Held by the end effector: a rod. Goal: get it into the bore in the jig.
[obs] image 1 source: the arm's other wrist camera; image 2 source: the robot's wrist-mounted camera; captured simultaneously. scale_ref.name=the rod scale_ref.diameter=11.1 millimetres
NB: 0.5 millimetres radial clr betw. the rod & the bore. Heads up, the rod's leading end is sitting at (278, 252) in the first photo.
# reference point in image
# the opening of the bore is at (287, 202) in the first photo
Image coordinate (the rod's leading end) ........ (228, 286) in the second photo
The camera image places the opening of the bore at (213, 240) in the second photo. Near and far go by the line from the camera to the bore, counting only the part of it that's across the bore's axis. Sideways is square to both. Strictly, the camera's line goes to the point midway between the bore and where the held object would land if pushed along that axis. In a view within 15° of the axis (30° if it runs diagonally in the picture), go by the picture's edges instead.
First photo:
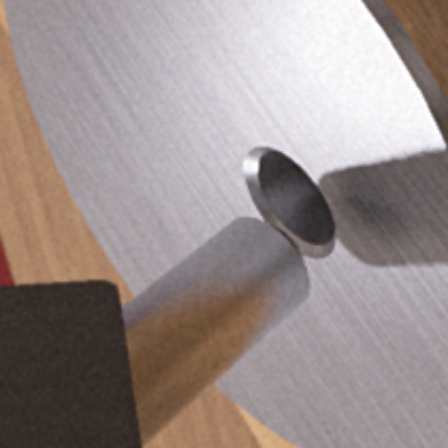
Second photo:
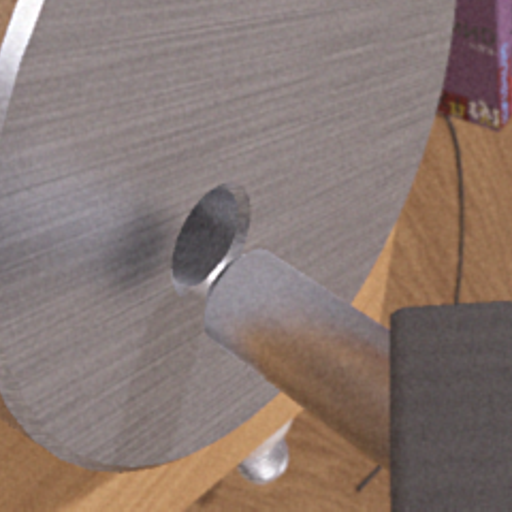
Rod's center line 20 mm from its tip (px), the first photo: (153, 355)
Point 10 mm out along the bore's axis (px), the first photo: (223, 241)
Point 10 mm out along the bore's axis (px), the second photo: (280, 270)
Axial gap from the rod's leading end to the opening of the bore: 6.0 mm
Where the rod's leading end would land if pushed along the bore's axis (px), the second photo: (189, 267)
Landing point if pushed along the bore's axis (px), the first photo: (316, 227)

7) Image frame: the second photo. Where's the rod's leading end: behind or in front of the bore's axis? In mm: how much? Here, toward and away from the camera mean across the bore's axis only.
In front, 2.2 mm

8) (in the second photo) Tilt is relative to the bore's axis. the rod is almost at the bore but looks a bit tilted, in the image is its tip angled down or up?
its tip is angled up.

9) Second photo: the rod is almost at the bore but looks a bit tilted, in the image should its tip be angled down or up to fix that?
its tip should be angled down.
